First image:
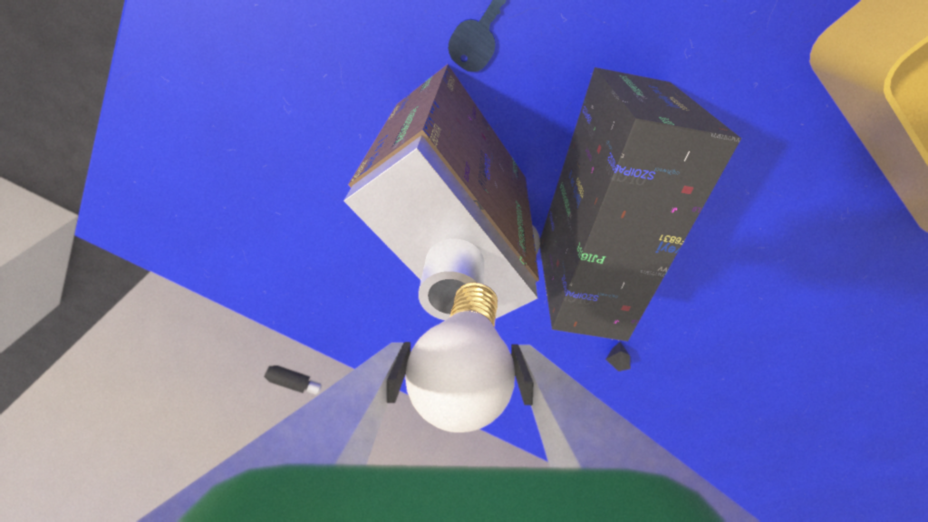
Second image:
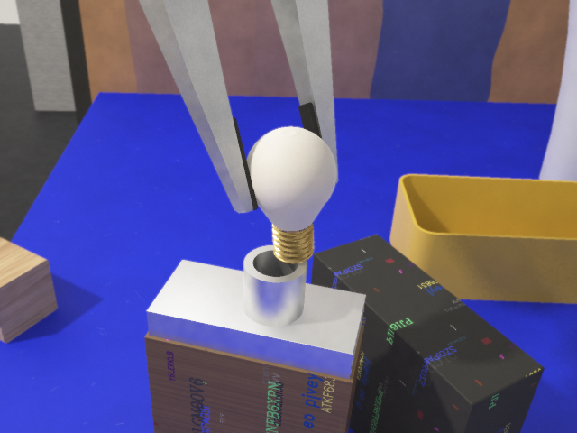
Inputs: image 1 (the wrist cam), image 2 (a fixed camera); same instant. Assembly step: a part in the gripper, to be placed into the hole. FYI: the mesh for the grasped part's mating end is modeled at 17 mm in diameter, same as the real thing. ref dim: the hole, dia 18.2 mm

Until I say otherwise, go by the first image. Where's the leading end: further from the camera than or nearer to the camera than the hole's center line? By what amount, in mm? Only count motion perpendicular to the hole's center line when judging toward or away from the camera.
1.3 mm nearer
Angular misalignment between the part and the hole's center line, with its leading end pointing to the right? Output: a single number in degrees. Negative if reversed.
6
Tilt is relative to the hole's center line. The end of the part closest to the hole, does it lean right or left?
It leans right.
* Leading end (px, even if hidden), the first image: (477, 298)
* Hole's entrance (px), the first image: (450, 297)
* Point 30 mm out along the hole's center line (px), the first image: (443, 355)
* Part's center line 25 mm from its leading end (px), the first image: (466, 345)
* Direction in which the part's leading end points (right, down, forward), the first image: [0.15, -0.59, 0.79]
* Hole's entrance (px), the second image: (275, 263)
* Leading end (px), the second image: (293, 251)
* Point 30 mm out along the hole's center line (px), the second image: (278, 198)
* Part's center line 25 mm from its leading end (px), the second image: (291, 201)
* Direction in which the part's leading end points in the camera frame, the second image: [0.04, 0.81, 0.58]
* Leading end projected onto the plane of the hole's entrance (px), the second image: (293, 253)
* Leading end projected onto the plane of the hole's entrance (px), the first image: (477, 296)
